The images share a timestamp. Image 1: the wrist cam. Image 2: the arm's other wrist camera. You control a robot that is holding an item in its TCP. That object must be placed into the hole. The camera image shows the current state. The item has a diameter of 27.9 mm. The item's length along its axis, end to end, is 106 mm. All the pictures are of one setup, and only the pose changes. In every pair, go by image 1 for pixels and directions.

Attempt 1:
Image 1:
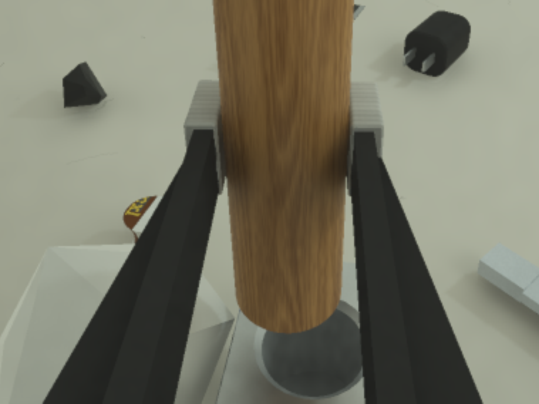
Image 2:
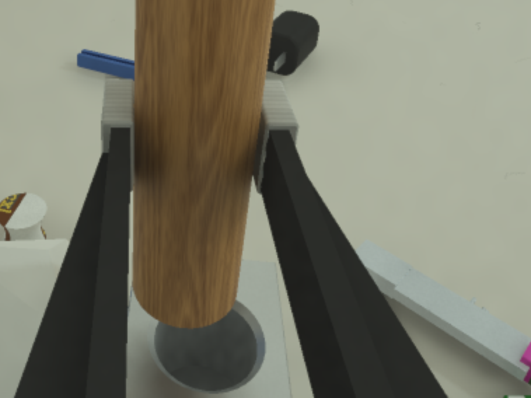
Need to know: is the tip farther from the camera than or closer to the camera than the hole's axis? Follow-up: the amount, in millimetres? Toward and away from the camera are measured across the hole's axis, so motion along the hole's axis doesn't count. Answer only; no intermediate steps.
2 mm farther

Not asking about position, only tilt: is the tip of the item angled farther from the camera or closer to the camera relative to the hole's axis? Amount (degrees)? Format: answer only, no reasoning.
0°
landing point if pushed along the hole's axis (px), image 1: [289, 335]
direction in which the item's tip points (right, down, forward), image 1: [0.00, 0.87, 0.49]

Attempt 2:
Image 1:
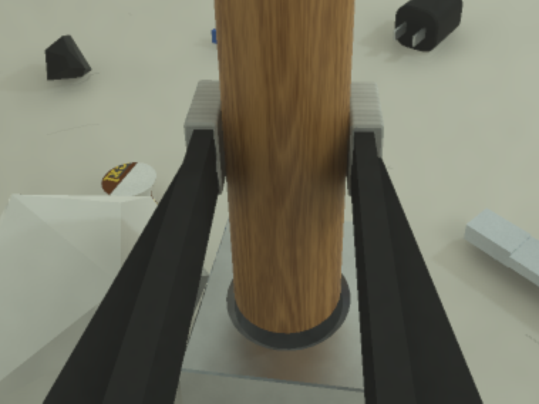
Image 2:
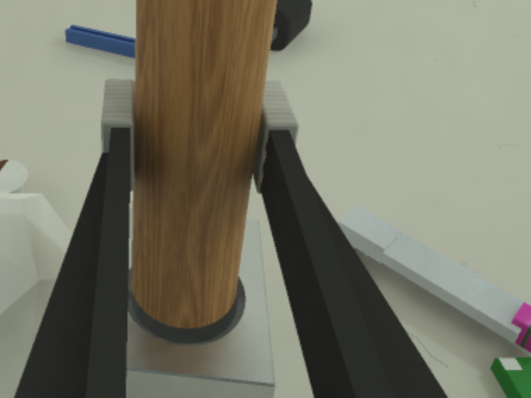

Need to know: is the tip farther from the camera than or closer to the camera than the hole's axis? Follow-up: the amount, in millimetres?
0 mm

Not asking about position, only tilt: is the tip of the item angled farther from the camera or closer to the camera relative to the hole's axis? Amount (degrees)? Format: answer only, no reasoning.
0°
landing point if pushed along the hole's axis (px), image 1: [287, 295]
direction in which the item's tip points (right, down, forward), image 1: [-0.01, 0.87, 0.49]

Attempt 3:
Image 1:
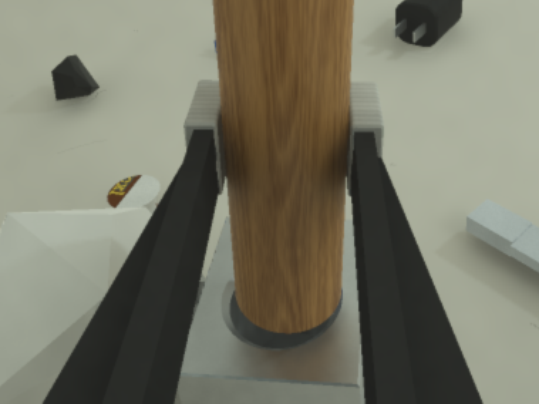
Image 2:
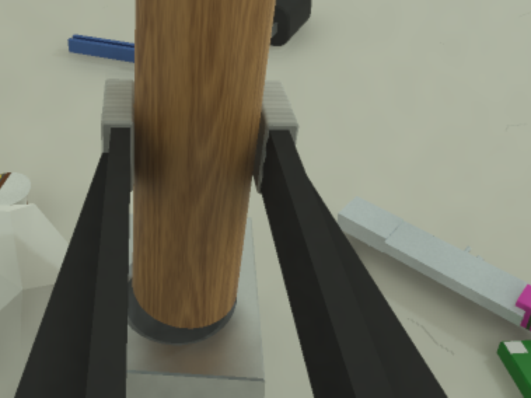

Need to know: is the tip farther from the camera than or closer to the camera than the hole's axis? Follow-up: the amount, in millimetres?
2 mm closer

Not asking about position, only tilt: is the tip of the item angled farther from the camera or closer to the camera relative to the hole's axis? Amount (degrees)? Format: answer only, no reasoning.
1° farther
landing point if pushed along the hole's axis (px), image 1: [289, 300]
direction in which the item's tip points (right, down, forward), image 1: [0.00, 0.87, 0.49]

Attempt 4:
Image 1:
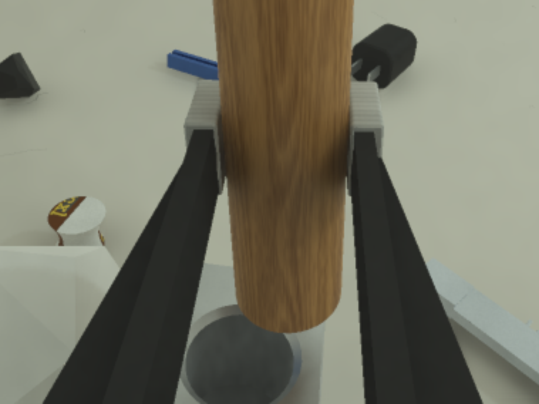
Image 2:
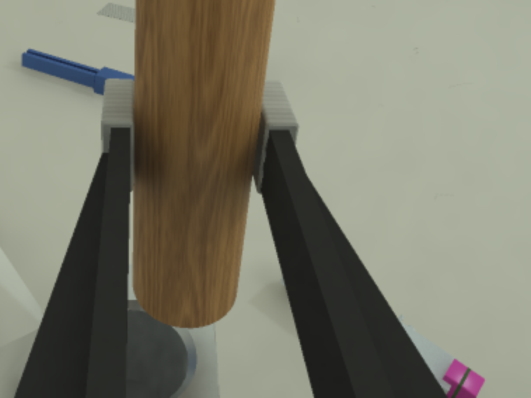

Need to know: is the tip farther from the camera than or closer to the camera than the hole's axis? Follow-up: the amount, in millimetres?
8 mm farther

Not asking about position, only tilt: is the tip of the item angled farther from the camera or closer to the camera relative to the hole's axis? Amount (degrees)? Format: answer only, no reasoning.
1° farther
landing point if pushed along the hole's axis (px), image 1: [283, 333]
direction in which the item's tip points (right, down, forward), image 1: [0.00, 0.87, 0.49]

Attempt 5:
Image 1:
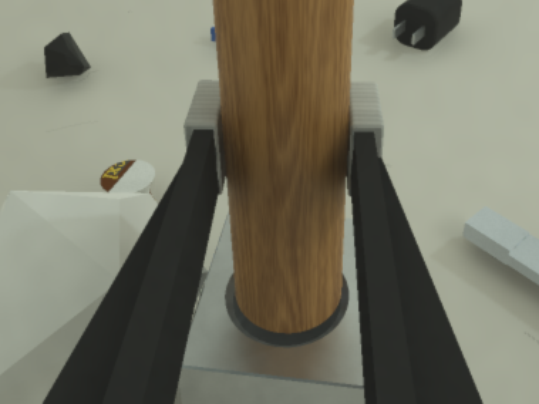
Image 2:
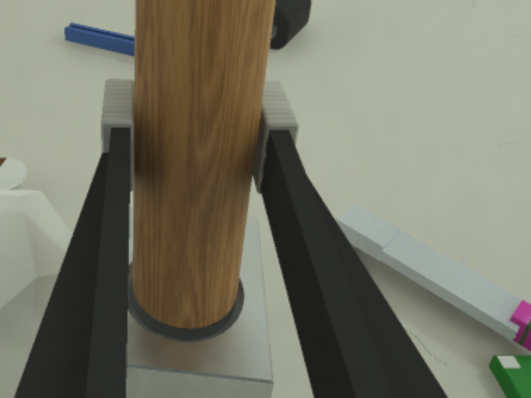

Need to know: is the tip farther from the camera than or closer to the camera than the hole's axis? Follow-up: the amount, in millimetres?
0 mm

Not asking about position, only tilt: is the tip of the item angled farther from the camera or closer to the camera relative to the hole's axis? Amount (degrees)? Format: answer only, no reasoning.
0°
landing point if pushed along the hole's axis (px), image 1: [288, 293]
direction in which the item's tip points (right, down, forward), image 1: [0.00, 0.87, 0.49]
